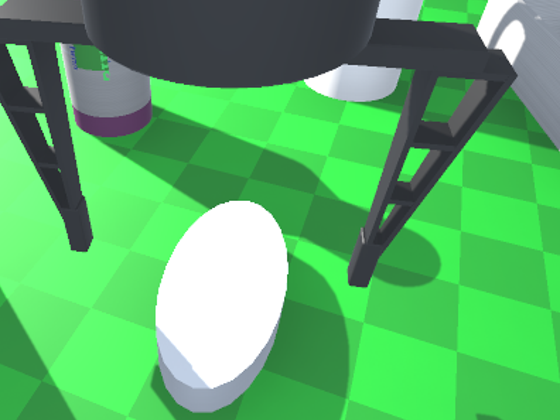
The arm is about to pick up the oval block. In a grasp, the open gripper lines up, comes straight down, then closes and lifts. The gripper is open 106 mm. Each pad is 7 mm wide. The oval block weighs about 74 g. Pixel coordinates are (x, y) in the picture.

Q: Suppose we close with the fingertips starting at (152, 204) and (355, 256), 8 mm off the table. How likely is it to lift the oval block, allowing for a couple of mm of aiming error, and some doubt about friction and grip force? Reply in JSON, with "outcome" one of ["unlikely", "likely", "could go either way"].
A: {"outcome": "could go either way"}
